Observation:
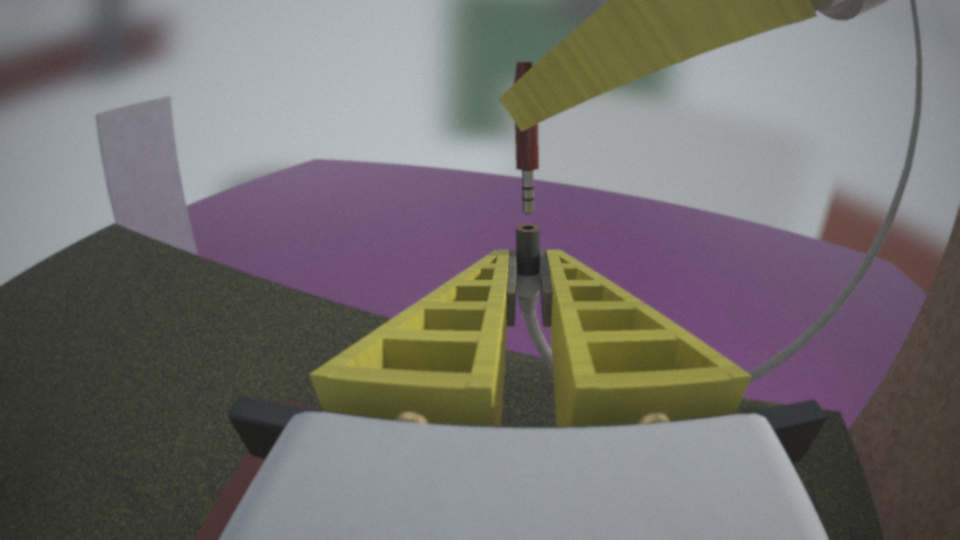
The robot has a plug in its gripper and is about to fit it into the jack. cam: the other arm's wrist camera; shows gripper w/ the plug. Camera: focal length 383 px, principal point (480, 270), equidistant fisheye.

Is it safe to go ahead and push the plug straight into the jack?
Yes. It's lined up and straight, so push it straight in.
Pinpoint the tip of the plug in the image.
(528, 213)
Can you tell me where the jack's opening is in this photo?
(527, 227)
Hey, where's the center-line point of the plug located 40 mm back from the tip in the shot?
(524, 80)
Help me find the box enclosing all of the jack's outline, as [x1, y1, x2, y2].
[521, 225, 534, 230]
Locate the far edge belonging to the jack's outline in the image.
(527, 225)
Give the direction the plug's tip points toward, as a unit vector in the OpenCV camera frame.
[0.05, 0.90, 0.43]
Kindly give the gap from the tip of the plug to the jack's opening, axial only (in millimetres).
4.7 mm
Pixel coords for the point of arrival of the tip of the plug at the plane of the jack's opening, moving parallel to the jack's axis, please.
(528, 227)
